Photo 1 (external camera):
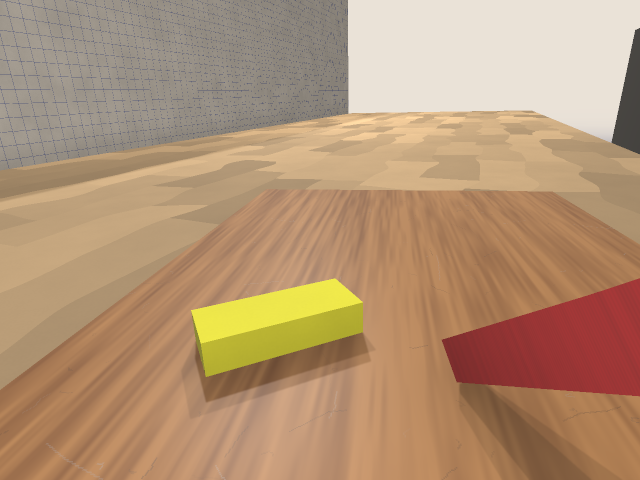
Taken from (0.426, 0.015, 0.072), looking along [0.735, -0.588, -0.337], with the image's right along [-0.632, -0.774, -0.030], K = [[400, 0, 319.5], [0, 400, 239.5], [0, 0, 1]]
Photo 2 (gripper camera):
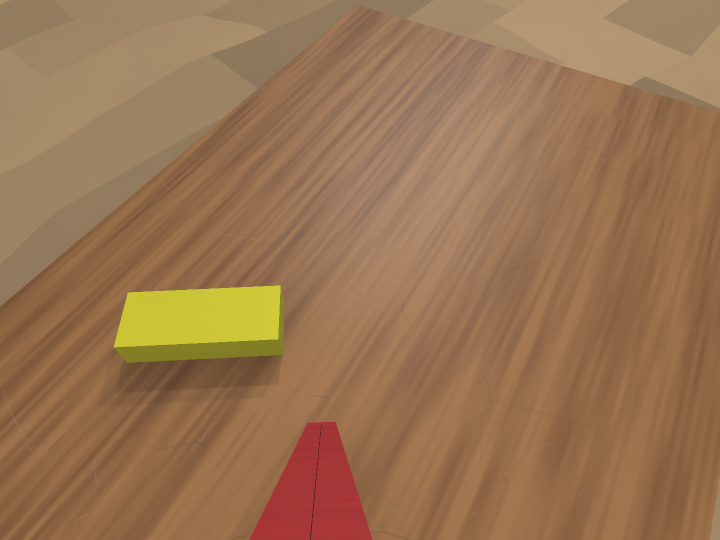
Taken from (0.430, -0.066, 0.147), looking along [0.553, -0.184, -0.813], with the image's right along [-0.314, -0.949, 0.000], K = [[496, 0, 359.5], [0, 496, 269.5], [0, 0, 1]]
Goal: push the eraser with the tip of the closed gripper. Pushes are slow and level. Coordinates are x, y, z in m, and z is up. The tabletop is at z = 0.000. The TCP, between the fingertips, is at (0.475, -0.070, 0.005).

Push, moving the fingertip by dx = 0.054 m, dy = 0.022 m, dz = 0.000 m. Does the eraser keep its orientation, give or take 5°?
No.
